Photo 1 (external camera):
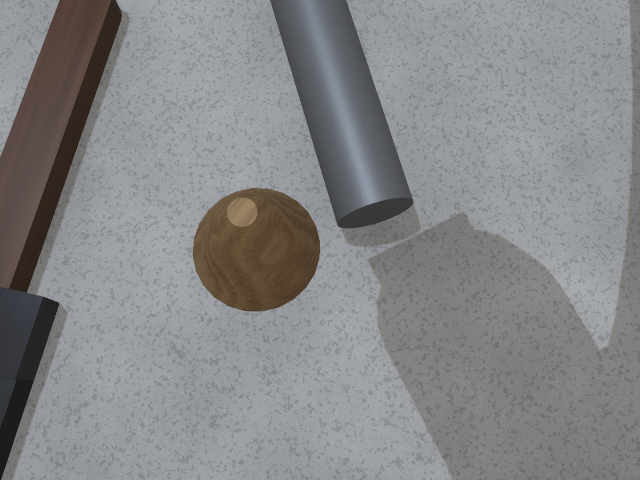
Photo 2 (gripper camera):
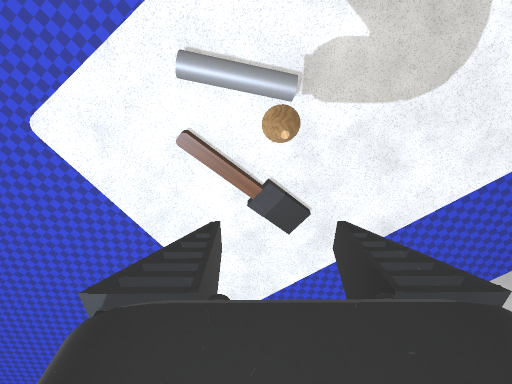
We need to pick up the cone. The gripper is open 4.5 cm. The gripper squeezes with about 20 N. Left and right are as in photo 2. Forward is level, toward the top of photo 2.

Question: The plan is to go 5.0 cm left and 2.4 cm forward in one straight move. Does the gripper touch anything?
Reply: No
